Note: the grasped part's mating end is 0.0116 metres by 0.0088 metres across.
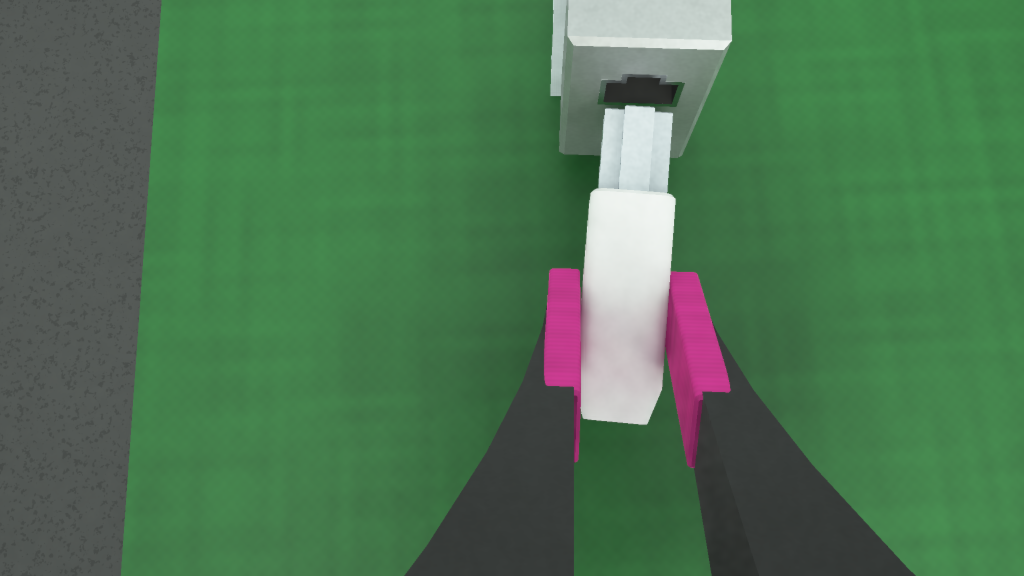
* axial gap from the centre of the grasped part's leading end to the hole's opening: 2.7 mm
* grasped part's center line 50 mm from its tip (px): (615, 401)
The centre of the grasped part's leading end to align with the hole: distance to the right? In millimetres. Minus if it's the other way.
0.4
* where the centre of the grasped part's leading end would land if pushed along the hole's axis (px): (637, 101)
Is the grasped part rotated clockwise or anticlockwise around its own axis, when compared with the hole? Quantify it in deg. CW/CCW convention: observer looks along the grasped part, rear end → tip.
anticlockwise, 1.6°
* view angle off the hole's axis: 62.6°
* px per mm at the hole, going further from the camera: 2.7
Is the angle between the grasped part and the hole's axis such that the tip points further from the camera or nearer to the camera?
nearer
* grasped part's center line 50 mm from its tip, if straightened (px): (635, 400)
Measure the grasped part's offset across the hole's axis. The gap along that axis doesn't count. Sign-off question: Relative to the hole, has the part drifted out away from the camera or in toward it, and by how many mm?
Out away from the camera, 3.1 mm
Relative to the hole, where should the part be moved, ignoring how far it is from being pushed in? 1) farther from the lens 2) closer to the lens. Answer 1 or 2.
2
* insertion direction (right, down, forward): [0.04, -0.97, 0.25]
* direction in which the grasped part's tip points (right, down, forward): [0.09, -0.99, 0.11]
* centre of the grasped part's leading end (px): (637, 115)
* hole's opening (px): (639, 93)
